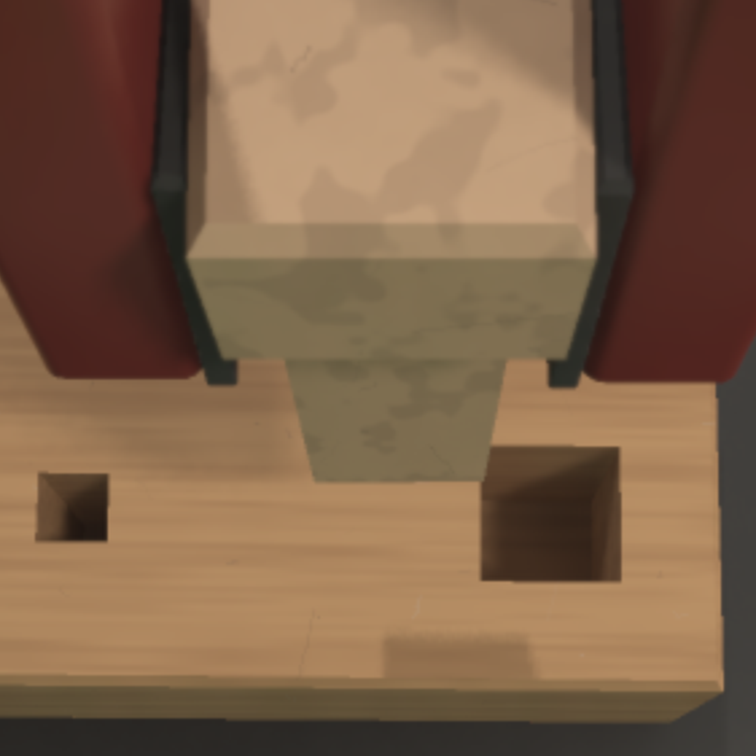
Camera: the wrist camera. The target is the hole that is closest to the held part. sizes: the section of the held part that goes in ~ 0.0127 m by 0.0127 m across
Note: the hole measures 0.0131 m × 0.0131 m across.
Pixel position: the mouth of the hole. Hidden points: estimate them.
(550, 513)

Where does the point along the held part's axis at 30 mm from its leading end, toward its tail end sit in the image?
(392, 135)

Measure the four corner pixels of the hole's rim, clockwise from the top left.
(480, 444), (620, 446), (622, 583), (480, 581)

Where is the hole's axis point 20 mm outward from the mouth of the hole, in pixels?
(588, 424)

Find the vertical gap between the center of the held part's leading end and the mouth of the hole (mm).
19 mm

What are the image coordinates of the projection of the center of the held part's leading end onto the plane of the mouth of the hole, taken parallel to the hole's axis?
(398, 490)

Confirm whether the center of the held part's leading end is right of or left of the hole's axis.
left

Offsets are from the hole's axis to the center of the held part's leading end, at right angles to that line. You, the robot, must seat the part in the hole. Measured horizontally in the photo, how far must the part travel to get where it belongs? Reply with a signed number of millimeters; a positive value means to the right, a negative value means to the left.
+14 mm

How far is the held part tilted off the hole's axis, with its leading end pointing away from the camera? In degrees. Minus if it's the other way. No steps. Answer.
1
